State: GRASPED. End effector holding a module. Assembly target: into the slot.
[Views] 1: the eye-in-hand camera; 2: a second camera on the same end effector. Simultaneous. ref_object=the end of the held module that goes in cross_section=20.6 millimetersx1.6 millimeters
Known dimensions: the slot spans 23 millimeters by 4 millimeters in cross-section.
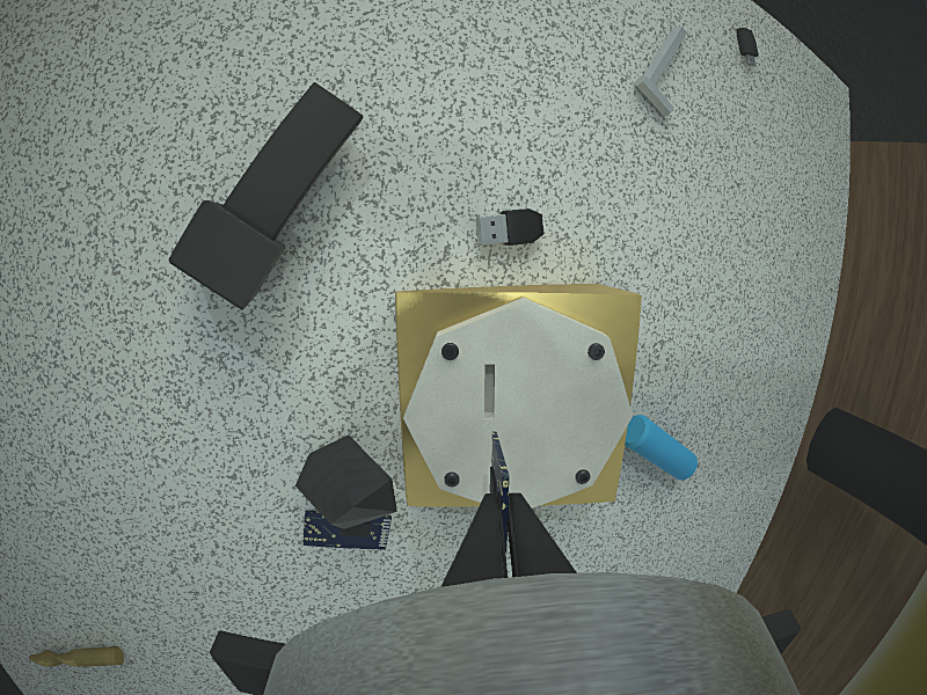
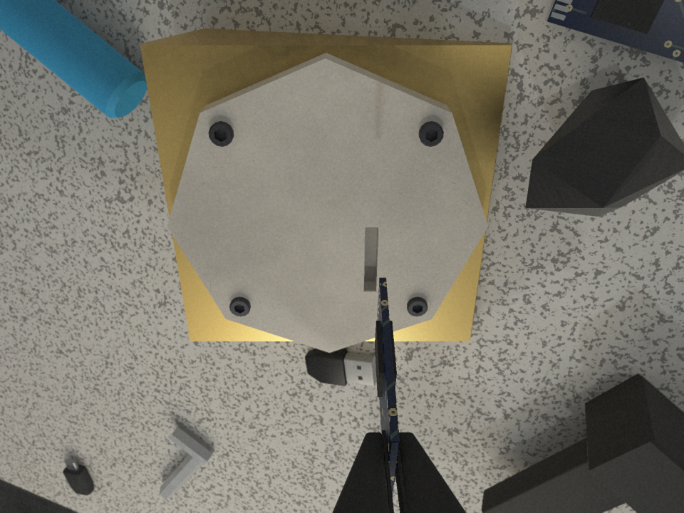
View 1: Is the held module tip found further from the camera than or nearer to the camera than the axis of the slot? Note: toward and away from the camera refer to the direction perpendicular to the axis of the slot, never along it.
Further
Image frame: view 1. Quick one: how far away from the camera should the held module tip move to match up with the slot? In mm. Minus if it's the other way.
-9.3
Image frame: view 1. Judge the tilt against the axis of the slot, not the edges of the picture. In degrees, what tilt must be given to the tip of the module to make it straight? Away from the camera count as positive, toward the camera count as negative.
-12°
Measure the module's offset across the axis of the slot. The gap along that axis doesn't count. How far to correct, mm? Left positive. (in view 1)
-1.5 mm
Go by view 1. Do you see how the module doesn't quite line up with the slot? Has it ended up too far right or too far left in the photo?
It's ended up too far left.
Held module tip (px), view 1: [493, 461]
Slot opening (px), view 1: [489, 391]
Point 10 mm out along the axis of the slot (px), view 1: [490, 401]
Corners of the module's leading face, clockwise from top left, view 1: [491, 431], [496, 431], [495, 490], [490, 490]
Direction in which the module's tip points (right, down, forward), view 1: [0.00, -0.08, 1.00]
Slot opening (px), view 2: [371, 260]
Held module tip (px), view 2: [380, 307]
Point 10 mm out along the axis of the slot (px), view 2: [372, 277]
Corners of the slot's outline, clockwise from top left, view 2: [365, 227], [378, 227], [376, 291], [363, 291]
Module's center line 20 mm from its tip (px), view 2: [385, 375]
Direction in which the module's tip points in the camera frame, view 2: [0.00, -0.66, 0.75]
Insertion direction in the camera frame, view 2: [0.00, -0.49, 0.87]
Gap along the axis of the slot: 39.7 mm
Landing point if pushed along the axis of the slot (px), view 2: [372, 233]
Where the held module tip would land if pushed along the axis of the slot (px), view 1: [488, 413]
